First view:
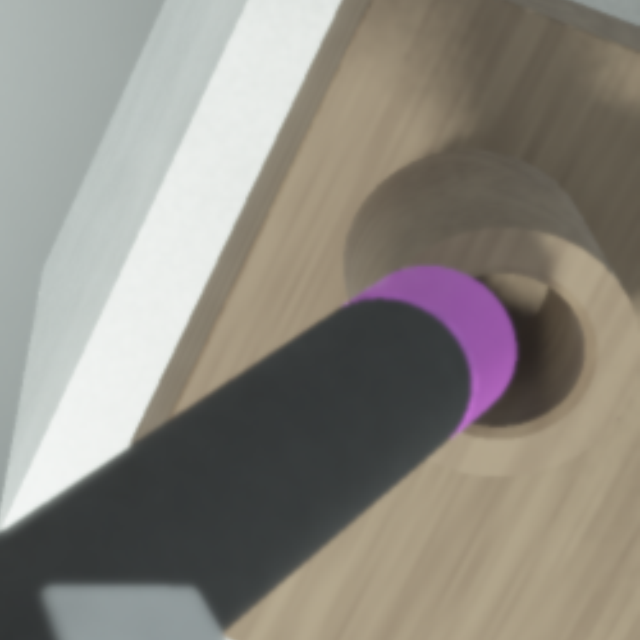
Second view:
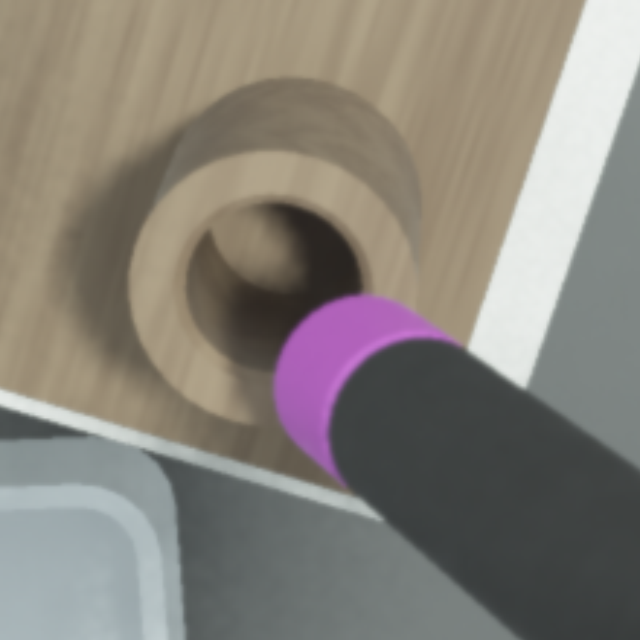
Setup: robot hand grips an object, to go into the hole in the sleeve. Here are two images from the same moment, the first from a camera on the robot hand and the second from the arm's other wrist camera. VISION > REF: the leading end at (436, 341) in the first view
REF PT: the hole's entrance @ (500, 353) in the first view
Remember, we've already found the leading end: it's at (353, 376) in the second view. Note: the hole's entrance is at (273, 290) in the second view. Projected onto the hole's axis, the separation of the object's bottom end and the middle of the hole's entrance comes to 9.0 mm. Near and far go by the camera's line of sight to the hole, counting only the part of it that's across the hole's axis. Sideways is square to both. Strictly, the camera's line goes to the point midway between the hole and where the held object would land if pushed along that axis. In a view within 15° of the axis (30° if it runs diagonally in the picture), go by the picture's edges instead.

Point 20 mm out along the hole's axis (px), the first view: (535, 445)
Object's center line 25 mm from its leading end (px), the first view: (309, 436)
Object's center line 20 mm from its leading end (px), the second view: (474, 471)
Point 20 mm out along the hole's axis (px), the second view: (253, 379)
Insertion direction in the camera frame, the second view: [-0.08, -0.28, 0.96]
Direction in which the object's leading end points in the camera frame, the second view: [-0.44, -0.26, 0.86]
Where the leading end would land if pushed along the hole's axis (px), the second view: (358, 336)
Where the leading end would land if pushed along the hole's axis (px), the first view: (425, 304)
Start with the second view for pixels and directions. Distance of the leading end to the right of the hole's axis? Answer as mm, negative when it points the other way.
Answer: +5.8
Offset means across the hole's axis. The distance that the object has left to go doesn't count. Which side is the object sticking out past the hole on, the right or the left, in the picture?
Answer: right
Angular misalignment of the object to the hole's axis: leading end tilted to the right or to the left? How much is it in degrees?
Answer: 21° left
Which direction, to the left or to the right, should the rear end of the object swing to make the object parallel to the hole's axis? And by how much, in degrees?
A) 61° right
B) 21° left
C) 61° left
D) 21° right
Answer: B
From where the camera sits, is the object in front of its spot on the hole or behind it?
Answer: behind
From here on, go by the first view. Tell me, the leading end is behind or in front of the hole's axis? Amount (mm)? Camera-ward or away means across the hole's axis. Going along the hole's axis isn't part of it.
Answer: 5.0 mm in front
